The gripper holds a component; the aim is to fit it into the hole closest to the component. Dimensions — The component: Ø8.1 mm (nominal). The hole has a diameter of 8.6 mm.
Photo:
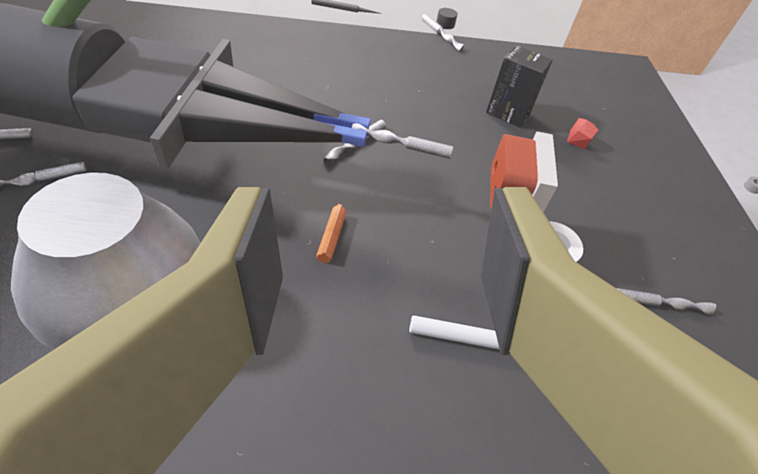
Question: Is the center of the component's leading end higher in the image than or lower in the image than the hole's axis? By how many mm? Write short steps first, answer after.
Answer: Leading end at [452, 153], hole at [495, 167]
Gap along the axis ≈ 28.9 mm
Pushed straight in, it lands at [496, 161]
Its miss has a component of 6.0 px up in the image
Scale that way ≈ 1.58 px/mm
Offset = 6.0 / 1.58 = 3.8 mm
Answer: 3.8 mm higher
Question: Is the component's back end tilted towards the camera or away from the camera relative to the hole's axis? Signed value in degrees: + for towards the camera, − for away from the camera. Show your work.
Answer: If it were straight, the component would be seen about 85° from end-on
It's seen about 89° from end-on
Its back end leans 89 - 85 = 4° away from the camera, so its leading end points towards the camera
Answer: -4
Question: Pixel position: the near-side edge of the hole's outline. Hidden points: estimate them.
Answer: [496, 167]
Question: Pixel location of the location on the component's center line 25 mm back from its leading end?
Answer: [414, 144]
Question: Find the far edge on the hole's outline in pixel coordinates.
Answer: [494, 167]
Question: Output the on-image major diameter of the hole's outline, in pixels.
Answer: 14
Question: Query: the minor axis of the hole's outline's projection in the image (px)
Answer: 2
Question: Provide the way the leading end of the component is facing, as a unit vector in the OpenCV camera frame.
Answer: [0.97, 0.25, -0.07]
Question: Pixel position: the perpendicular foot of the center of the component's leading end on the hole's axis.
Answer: [451, 158]
